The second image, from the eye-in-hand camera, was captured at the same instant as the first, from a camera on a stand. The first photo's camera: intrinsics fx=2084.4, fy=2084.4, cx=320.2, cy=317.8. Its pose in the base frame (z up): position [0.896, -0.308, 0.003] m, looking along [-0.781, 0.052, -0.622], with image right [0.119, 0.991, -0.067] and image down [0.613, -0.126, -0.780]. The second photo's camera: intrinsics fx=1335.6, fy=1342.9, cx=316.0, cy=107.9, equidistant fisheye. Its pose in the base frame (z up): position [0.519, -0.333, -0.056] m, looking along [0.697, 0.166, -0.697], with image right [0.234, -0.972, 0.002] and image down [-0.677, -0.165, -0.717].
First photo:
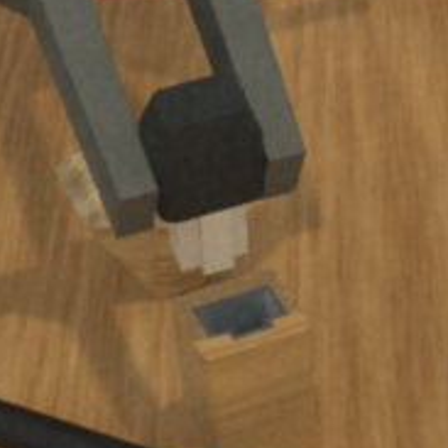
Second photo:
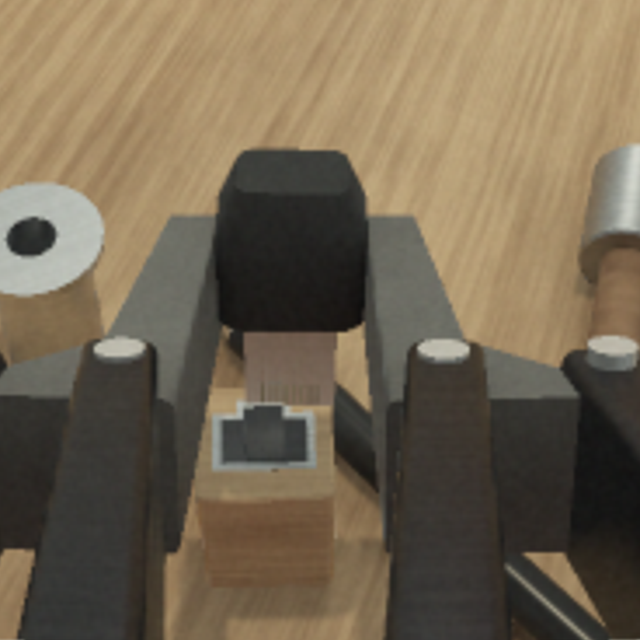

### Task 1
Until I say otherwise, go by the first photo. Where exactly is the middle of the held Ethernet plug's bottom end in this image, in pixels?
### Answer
(208, 248)

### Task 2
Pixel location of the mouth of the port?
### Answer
(239, 311)

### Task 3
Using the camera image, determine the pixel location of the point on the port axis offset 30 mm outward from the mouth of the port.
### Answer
(222, 167)

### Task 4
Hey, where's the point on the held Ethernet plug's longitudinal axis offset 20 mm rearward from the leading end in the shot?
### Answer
(202, 166)

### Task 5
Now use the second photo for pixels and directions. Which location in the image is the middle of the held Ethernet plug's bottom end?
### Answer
(290, 388)

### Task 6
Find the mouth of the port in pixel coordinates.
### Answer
(263, 441)

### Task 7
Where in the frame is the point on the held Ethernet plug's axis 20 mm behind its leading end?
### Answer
(291, 270)

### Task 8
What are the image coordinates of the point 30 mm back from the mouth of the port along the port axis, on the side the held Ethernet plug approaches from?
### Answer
(257, 313)

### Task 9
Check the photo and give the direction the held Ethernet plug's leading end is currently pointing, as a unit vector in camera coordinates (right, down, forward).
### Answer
[-0.02, 0.85, 0.52]

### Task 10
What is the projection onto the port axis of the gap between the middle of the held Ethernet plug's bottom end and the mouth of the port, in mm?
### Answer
14.3

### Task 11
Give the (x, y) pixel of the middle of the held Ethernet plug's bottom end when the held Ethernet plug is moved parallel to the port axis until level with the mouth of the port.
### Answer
(291, 445)

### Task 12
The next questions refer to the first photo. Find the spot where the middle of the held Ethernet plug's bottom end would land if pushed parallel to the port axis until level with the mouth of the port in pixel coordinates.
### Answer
(217, 315)

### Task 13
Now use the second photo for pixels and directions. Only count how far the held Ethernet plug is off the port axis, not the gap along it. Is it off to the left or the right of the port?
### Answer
right

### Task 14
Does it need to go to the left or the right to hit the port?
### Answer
left

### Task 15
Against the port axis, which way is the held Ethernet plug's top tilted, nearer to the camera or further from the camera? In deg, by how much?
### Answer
13° further

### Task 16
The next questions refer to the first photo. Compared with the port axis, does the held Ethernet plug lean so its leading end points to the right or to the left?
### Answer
left

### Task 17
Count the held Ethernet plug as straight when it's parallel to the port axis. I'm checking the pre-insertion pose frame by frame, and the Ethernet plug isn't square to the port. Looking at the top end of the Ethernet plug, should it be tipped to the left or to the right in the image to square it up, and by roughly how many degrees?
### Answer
To the left, about 2°

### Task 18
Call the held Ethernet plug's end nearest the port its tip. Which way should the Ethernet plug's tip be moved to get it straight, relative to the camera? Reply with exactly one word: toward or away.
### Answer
toward
